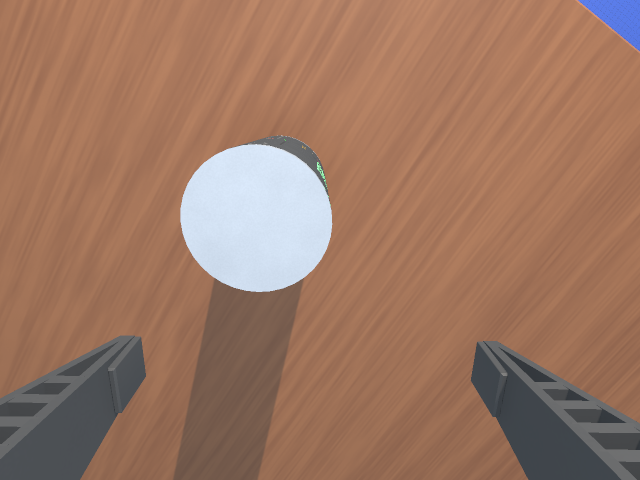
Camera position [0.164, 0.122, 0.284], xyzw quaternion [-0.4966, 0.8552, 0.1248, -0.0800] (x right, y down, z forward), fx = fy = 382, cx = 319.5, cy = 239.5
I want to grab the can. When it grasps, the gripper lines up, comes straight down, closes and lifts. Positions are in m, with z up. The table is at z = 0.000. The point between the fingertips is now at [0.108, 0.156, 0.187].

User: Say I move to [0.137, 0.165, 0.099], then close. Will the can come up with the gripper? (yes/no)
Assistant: yes

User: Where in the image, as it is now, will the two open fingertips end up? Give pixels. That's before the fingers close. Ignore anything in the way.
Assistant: [169, 215] and [363, 219]

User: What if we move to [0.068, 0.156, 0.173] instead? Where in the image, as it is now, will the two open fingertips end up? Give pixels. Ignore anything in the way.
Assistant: [232, 418] and [501, 421]

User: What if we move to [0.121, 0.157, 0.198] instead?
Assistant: [90, 346] and [466, 352]

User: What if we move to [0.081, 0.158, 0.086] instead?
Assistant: [246, 288] and [416, 291]

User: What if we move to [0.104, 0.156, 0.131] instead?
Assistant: [205, 286] and [425, 290]
